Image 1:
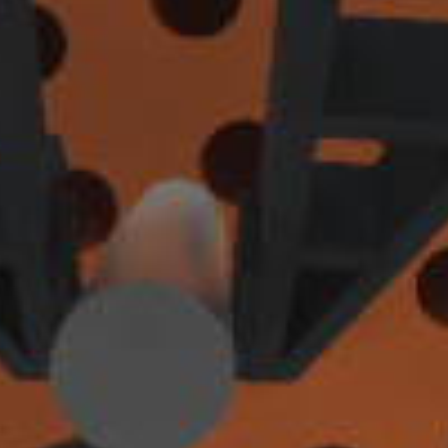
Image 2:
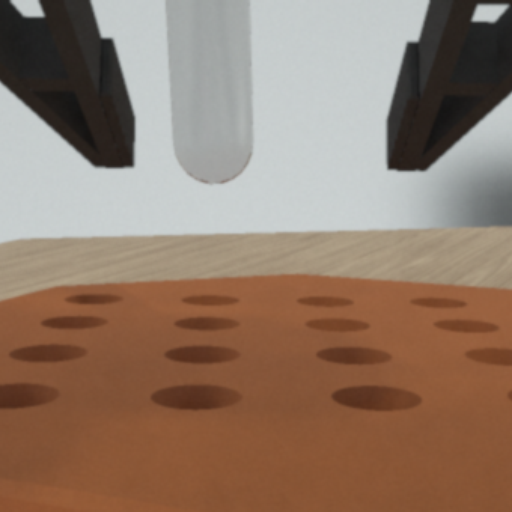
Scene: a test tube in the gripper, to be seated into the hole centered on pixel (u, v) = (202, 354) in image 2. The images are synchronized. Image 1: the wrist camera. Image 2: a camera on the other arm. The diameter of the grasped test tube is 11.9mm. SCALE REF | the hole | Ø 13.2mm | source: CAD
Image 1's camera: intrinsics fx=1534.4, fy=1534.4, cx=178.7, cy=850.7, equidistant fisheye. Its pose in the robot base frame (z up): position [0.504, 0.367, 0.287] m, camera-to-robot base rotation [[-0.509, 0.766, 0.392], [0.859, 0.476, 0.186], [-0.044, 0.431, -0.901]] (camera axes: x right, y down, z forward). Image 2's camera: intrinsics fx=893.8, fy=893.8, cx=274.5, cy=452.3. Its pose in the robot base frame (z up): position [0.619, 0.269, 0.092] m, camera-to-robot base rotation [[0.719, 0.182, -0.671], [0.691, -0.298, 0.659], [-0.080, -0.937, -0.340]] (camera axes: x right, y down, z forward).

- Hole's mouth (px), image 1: (244, 163)
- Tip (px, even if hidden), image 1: (177, 221)
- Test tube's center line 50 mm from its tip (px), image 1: (166, 268)
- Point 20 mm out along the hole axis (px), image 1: (248, 176)
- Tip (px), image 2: (214, 183)
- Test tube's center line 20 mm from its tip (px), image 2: (209, 37)
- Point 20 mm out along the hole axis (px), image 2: (201, 235)
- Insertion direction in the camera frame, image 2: [-0.02, 0.94, 0.34]
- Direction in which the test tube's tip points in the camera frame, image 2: [0.02, 0.94, 0.33]
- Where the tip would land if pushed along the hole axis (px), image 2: (215, 369)
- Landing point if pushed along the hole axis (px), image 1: (181, 196)
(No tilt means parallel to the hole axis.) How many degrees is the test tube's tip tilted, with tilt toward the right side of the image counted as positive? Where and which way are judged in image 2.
2°
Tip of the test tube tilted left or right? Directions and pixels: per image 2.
Right
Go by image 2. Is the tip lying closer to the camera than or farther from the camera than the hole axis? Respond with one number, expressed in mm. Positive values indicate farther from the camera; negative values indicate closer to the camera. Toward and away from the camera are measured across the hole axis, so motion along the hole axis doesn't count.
-10
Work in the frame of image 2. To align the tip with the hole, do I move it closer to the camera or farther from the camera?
Farther
